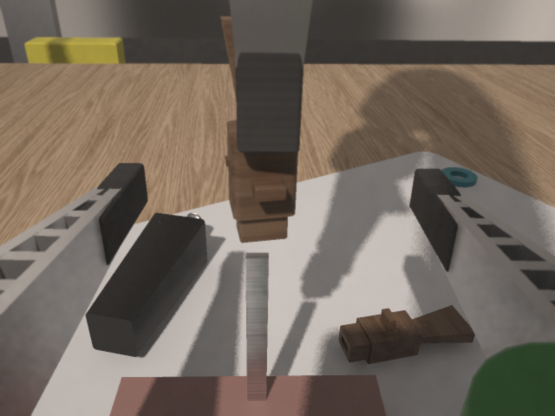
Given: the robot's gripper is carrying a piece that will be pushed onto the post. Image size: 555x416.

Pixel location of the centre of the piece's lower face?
(261, 232)
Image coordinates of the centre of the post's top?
(257, 255)
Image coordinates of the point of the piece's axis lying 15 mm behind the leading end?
(261, 185)
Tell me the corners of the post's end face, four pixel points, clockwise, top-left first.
(245, 252), (268, 252), (268, 258), (245, 258)
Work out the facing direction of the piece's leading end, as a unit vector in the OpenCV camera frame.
[-0.02, 0.87, 0.49]
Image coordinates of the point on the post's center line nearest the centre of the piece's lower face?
(257, 235)
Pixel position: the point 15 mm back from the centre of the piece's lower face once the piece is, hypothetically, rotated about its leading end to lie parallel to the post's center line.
(261, 185)
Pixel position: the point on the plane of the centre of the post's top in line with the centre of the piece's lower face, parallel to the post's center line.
(261, 251)
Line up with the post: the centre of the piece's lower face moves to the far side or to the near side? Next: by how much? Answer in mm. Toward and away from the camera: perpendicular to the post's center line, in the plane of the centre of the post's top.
near side, 1.9 mm
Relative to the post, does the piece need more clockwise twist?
Yes.
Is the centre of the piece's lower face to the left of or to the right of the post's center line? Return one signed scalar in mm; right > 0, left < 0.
1.1
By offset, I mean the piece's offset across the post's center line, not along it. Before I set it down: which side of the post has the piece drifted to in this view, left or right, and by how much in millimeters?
Right, 1.1 millimeters
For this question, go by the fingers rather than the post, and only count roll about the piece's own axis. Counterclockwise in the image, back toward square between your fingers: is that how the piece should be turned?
No
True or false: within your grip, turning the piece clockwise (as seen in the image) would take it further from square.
False
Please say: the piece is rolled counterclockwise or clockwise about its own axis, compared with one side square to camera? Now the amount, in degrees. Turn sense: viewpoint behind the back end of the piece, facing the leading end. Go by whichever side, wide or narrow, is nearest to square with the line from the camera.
counterclockwise, 10.3°
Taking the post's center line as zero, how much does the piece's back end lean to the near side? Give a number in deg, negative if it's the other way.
0.0
